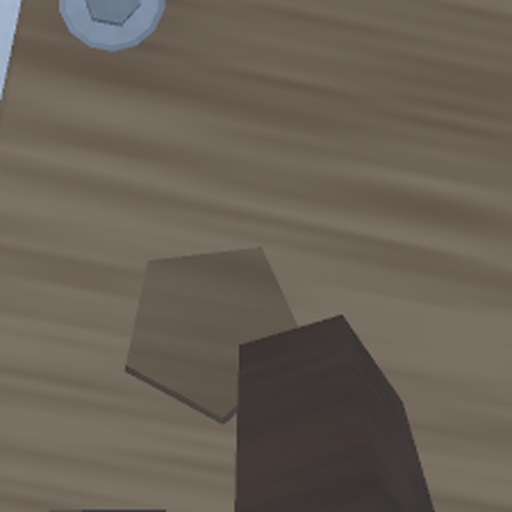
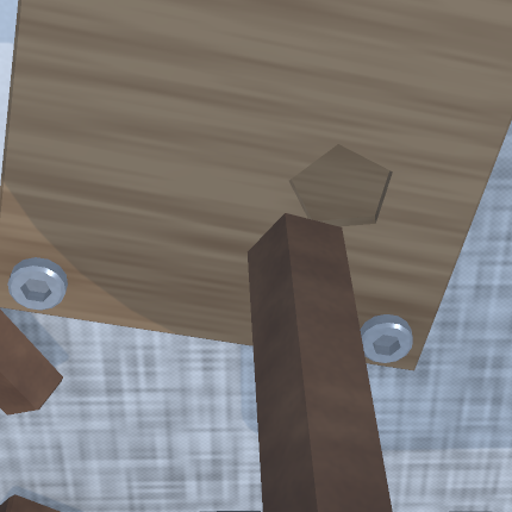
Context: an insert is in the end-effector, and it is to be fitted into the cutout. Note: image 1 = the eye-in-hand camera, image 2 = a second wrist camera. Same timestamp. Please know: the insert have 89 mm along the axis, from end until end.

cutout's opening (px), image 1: (213, 330)
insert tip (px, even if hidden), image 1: (311, 397)
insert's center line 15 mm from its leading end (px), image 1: (320, 473)
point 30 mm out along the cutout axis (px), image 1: (235, 494)
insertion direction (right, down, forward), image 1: [-0.08, -0.06, 1.00]
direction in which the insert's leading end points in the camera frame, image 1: [-0.03, -0.01, 1.00]
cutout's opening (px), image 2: (341, 190)
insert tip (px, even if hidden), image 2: (298, 247)
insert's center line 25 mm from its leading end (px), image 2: (320, 434)
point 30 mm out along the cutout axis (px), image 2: (361, 374)
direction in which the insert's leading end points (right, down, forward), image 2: [-0.10, -0.59, 0.80]
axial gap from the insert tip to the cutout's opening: 12.0 mm
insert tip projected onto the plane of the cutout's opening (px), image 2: (295, 184)
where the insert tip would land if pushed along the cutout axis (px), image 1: (295, 341)
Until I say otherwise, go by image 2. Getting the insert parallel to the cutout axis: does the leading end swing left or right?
right
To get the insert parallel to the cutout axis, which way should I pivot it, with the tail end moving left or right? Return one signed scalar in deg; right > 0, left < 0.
-3
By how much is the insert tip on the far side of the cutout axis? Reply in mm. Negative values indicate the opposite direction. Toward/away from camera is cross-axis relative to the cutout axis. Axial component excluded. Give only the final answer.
-1.3
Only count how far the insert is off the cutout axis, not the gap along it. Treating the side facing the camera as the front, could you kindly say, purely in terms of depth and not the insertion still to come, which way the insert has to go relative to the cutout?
Toward the back
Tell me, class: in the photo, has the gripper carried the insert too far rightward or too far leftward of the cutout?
It has carried it too far leftward.
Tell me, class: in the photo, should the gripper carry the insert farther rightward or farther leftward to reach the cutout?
It should carry it farther rightward.
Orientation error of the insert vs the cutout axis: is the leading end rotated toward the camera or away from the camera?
toward
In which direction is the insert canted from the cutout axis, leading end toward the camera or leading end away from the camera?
toward
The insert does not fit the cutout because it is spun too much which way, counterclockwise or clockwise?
counterclockwise
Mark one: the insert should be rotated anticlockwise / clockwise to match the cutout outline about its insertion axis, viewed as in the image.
clockwise
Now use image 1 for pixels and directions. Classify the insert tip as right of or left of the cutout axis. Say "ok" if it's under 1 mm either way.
right
